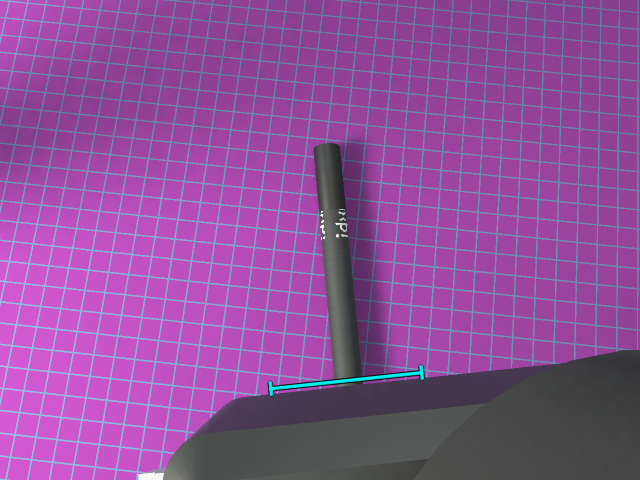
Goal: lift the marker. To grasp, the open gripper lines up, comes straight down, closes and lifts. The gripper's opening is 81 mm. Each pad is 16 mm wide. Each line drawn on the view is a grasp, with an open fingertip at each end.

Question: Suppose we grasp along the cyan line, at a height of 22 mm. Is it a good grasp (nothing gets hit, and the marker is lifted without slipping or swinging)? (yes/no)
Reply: no
